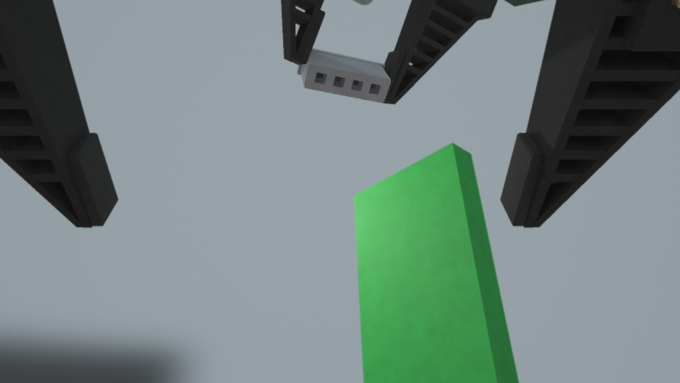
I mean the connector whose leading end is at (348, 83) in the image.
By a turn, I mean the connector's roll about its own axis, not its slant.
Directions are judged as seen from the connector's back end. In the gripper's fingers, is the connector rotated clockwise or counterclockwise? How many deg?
Clockwise, 12.6 deg
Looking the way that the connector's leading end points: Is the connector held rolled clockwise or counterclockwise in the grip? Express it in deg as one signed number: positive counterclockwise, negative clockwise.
-12.6
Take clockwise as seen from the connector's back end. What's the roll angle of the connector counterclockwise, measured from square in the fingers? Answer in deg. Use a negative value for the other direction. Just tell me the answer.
-12.6
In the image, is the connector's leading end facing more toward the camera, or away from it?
Toward
